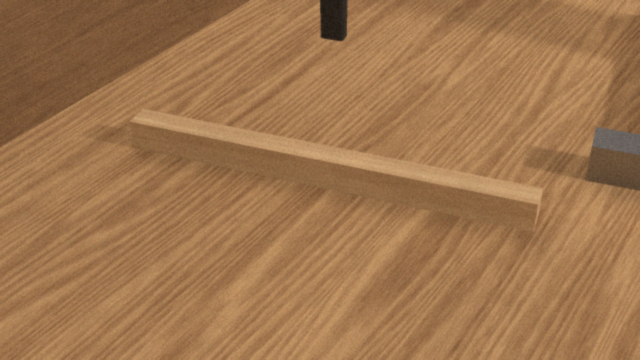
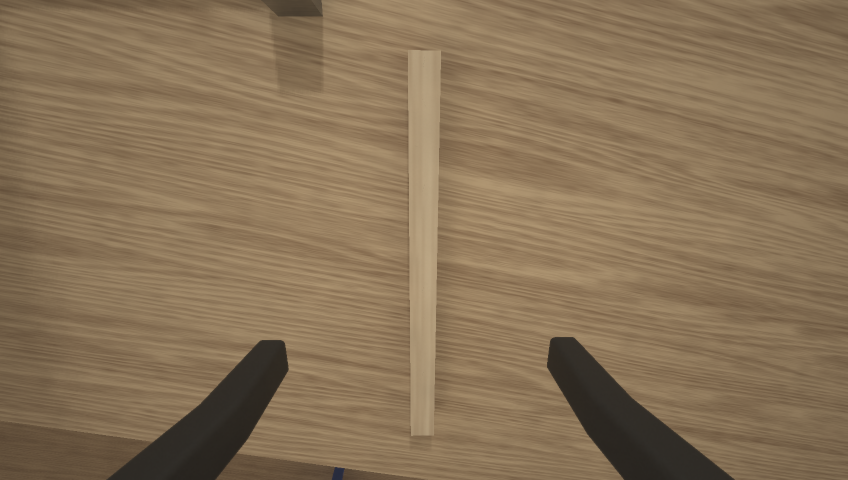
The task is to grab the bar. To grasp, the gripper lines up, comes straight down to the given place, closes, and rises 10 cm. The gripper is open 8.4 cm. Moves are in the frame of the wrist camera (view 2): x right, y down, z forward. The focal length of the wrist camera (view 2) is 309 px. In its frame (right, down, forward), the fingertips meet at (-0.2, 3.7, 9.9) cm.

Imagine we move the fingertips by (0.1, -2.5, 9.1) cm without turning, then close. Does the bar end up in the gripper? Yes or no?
No

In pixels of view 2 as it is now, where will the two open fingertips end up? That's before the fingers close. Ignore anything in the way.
(354, 259) and (490, 258)

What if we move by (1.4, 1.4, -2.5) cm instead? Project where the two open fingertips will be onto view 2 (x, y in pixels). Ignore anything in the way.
(299, 454) and (646, 448)

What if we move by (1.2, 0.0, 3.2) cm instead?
(349, 328) and (546, 326)

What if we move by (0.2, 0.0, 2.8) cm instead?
(321, 330) and (526, 329)

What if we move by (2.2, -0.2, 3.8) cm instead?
(374, 320) and (562, 318)

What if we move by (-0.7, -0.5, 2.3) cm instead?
(295, 322) and (508, 320)

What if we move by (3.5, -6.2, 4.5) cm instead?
(405, 186) and (584, 186)

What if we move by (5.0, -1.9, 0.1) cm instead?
(442, 295) and (700, 294)
